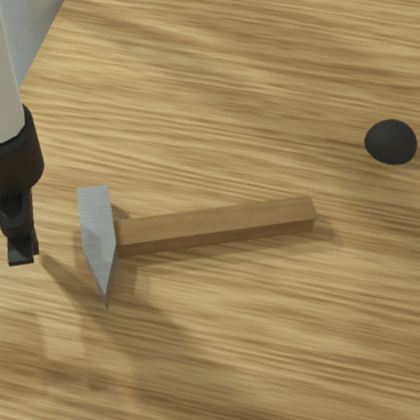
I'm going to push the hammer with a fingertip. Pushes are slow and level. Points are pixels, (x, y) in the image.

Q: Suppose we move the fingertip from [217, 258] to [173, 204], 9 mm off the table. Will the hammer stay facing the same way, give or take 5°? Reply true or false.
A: false
